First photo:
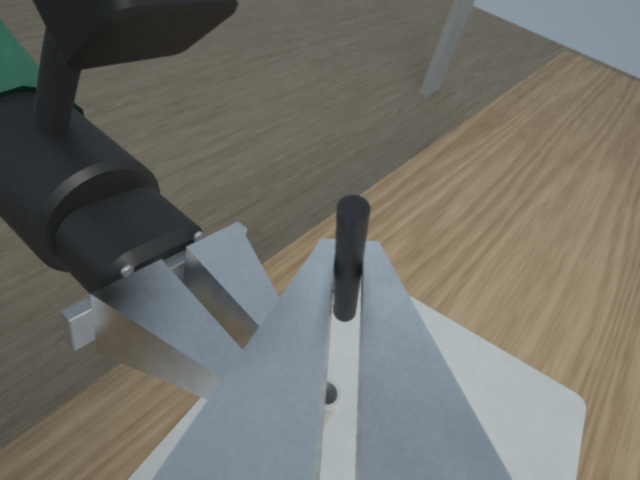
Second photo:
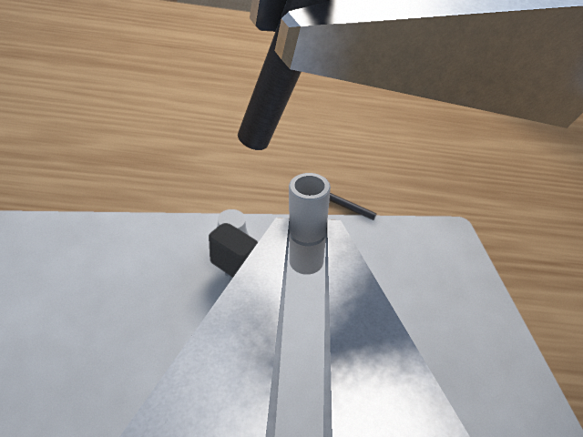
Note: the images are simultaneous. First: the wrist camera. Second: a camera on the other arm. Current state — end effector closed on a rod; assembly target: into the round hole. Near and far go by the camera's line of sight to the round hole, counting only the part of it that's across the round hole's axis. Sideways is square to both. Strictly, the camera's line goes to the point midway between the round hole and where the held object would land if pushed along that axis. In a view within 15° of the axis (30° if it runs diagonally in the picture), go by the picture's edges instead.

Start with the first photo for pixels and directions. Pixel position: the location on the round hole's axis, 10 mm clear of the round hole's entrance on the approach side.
(332, 376)
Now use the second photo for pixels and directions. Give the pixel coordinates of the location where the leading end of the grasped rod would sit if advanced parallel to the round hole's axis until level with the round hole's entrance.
(258, 206)
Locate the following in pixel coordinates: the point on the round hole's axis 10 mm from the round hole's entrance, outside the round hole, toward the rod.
(310, 158)
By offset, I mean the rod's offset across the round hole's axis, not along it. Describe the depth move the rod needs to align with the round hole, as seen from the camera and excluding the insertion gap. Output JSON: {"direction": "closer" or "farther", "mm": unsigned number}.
{"direction": "farther", "mm": 8.9}
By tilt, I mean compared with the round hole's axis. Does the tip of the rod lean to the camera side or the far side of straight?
It leans to the far side, by 3°.
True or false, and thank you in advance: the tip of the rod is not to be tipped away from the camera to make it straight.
True
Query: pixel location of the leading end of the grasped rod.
(253, 138)
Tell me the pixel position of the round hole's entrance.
(309, 185)
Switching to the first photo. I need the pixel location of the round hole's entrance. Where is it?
(324, 392)
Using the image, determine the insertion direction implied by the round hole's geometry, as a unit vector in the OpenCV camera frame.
[-0.25, 0.74, 0.63]
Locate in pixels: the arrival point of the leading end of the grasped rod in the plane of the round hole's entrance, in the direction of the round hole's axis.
(327, 350)
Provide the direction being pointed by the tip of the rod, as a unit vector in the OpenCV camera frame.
[0.01, 0.55, 0.84]
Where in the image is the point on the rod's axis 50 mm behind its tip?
(351, 226)
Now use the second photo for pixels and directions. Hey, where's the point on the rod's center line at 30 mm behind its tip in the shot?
(302, 19)
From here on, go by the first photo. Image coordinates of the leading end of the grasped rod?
(344, 311)
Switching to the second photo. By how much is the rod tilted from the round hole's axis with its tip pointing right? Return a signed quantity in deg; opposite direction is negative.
-22
